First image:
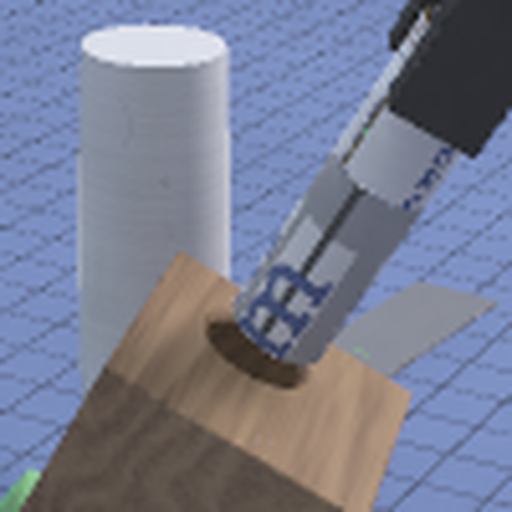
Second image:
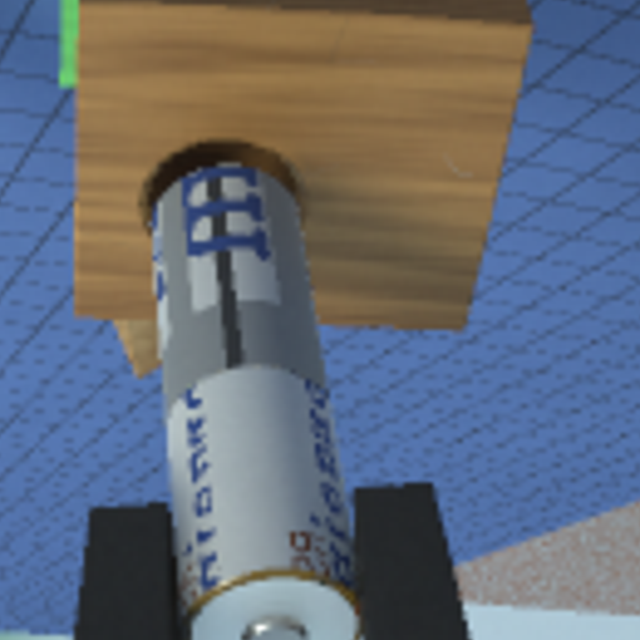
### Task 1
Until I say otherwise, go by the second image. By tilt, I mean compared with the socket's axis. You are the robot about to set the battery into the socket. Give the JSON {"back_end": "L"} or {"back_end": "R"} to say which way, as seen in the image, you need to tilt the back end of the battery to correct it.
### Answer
{"back_end": "L"}

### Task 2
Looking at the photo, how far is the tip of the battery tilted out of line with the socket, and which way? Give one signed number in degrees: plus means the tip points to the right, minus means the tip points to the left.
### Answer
-3°

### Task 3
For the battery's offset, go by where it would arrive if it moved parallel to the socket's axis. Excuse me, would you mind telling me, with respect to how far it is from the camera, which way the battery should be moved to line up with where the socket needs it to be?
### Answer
Farther from the camera

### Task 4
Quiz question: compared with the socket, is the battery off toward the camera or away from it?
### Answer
Toward it
